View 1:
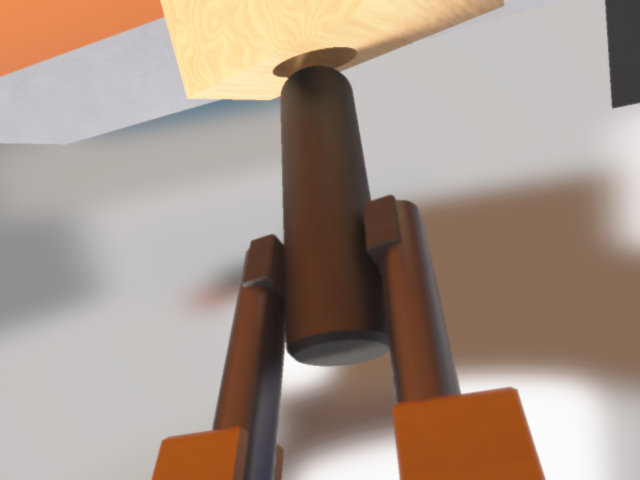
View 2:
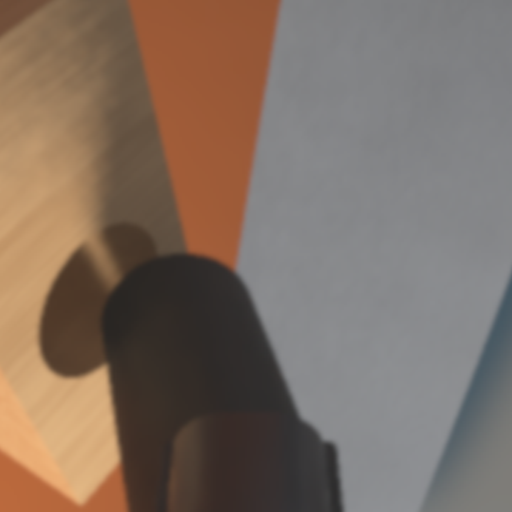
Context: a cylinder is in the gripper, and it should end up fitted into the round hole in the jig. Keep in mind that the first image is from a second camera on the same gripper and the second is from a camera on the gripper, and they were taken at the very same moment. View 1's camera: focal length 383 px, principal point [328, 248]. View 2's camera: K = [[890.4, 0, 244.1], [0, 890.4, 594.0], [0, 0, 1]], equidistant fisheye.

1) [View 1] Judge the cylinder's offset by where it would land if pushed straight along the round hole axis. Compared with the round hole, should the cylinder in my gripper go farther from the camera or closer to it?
It should go closer to the camera.
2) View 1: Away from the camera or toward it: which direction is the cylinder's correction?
Toward the camera.
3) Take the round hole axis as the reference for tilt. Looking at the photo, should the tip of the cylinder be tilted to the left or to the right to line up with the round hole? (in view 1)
To the left.
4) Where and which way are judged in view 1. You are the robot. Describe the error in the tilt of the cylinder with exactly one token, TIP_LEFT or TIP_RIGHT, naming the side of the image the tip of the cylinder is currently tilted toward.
TIP_RIGHT
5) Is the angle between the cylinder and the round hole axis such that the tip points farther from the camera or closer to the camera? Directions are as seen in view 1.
farther
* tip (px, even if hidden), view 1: [316, 95]
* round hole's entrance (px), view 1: [314, 63]
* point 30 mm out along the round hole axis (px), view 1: [331, 143]
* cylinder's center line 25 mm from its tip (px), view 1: [320, 138]
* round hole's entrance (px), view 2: [101, 302]
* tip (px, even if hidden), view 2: [176, 315]
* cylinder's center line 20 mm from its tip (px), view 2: [191, 371]
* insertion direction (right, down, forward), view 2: [-0.79, -0.54, 0.29]
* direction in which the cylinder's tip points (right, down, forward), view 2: [-0.19, -0.74, 0.64]
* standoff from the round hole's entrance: 9.1 mm
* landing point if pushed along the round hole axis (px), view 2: [142, 297]
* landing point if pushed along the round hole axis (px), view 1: [311, 73]
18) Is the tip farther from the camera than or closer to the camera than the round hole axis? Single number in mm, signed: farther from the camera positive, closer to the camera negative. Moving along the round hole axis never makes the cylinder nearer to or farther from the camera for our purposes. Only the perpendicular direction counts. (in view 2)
12.3
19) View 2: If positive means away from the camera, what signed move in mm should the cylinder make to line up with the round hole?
-12.3 mm
